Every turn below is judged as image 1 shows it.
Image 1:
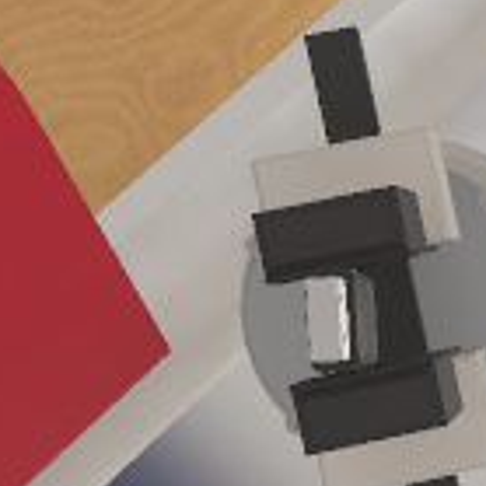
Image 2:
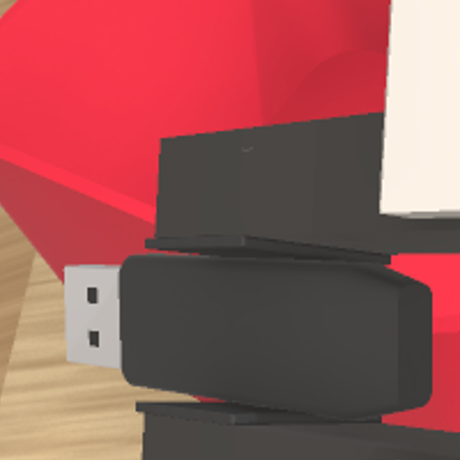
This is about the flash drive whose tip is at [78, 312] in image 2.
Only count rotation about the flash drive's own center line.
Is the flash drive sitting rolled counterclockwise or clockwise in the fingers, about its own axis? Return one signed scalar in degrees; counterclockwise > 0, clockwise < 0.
-8

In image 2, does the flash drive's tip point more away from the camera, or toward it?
Away
